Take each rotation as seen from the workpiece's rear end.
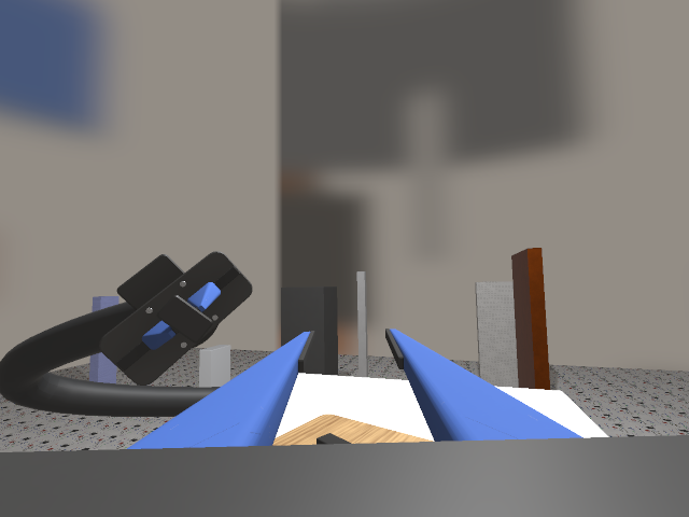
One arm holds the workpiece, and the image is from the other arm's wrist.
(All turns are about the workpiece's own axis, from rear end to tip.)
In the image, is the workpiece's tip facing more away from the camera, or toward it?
Toward
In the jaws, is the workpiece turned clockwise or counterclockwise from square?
Clockwise
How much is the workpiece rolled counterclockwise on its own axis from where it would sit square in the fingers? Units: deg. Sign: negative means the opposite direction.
-9
